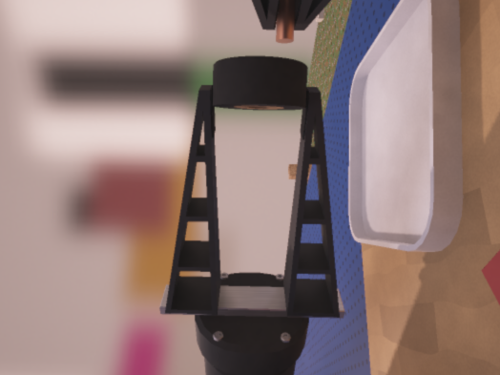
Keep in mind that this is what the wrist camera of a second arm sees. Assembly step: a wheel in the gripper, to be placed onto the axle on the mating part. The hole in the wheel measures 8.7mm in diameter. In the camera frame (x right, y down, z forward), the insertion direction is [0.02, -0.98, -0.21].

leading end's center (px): (260, 65)
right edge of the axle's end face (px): (293, 41)
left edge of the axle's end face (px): (275, 41)
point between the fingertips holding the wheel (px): (259, 88)
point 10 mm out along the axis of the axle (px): (283, 69)
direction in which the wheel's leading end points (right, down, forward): [0.03, -0.98, -0.21]
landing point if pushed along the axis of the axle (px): (260, 40)
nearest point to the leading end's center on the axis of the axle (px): (283, 66)
